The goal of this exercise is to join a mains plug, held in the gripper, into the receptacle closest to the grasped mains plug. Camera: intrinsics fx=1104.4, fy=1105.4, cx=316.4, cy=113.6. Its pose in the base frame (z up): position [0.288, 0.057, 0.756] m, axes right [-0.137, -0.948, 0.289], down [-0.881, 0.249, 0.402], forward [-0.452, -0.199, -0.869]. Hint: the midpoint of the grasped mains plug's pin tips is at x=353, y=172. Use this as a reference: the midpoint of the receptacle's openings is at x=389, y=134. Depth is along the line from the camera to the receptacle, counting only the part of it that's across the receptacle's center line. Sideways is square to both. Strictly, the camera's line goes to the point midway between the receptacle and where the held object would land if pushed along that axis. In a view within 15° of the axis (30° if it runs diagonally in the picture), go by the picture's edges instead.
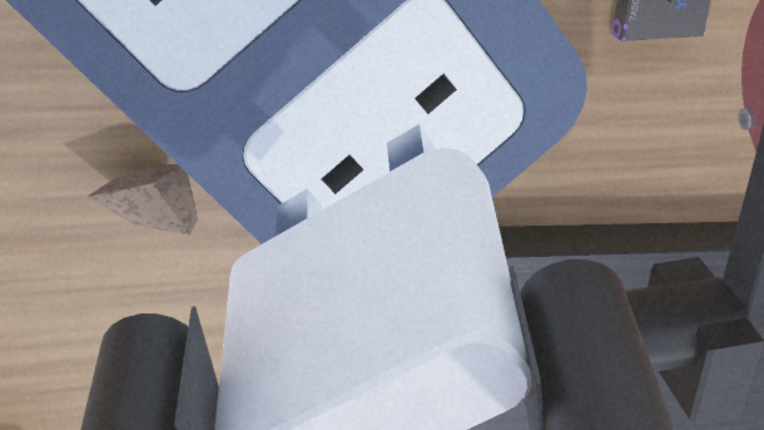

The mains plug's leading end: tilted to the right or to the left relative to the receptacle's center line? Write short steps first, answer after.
Leading end at x=353, y=172
50 mm back along its center line: x=364, y=396
If it were straight, that would be at x=479, y=350
The difference has a component of 120.0 px to the left
At about 7.91 px/mm, that's 120.0 / 7.91 = 15.2 mm
Its back end leans asin(15.2 / 50) = 18° that way, so its leading end points to the right
So: right
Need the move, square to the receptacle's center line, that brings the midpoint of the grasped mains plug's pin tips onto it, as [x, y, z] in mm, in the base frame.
[-2.4, -11.0, 0.0]
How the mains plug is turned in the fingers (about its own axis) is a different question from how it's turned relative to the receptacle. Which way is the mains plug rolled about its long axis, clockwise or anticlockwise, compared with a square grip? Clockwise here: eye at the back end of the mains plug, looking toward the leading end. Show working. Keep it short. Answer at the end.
Across its leading end, its midline runs from x=284, y=212 to x=425, y=130
Square in the fingers, that would run from x=269, y=183 to x=438, y=160
So it's rolled about 26° anticlockwise
So: anticlockwise
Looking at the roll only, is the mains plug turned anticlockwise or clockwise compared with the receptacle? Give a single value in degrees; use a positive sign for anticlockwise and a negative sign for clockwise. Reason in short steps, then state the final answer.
Across its leading end, its midline runs from x=284, y=212 to x=425, y=130
Matched to the receptacle, that would run from x=285, y=213 to x=424, y=128
So it's rolled about 2° clockwise
So: -2
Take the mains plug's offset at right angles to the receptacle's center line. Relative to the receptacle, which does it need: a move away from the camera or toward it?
away
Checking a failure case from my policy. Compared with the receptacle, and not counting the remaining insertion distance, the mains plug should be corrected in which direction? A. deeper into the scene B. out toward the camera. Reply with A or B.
A
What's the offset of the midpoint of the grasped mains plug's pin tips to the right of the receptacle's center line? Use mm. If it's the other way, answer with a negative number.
-8.8
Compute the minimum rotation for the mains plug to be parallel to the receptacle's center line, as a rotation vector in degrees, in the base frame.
[18, 4, 0]
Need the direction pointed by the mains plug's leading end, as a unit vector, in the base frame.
[0.08, -0.30, -0.95]
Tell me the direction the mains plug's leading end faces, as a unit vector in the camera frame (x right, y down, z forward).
[0.00, -0.52, 0.85]
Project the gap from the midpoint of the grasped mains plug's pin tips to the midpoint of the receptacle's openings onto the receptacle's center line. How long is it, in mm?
13.3 mm
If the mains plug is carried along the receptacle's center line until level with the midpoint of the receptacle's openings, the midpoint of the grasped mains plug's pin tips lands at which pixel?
x=329, y=138
